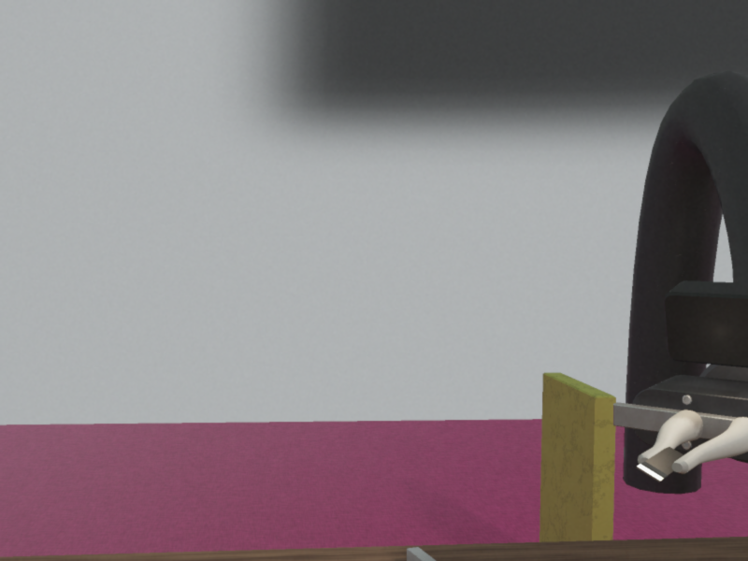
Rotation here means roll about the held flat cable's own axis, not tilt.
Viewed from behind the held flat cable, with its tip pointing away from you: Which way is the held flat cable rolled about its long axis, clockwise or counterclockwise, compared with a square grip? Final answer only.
Counterclockwise
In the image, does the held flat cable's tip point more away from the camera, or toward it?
Toward
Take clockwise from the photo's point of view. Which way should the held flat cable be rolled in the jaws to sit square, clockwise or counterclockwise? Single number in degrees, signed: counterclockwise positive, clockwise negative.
24.7
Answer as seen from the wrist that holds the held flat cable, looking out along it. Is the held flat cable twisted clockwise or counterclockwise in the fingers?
Counterclockwise
